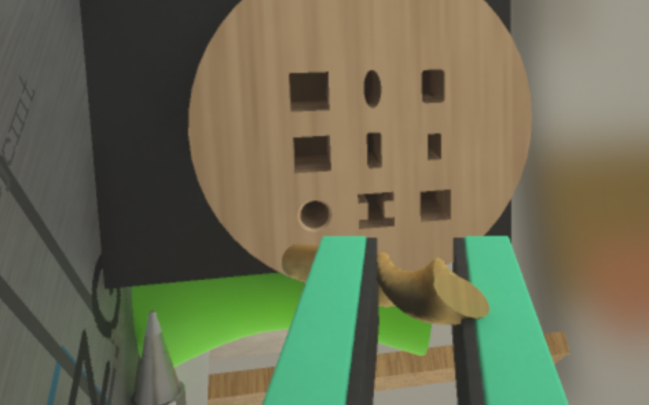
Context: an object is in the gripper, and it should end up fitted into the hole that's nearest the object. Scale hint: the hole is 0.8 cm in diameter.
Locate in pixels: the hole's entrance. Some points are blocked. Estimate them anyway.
[314, 215]
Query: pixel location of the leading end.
[297, 260]
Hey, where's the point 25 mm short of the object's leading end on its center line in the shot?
[325, 266]
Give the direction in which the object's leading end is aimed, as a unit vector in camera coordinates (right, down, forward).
[-0.39, 0.20, 0.90]
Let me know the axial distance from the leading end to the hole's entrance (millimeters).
28.0
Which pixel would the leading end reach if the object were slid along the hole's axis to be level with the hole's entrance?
[297, 222]
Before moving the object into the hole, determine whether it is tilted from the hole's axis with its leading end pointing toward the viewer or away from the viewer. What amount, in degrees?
18 deg away
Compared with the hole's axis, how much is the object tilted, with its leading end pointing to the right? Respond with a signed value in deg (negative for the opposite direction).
-13
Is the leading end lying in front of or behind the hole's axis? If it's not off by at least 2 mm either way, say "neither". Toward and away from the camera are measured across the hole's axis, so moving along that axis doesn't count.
neither
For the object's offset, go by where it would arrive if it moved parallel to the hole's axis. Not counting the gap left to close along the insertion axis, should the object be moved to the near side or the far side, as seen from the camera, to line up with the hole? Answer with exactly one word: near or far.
near
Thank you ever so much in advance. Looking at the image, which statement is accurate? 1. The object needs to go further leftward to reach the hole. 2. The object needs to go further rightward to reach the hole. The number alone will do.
2
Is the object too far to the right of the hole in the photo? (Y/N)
N
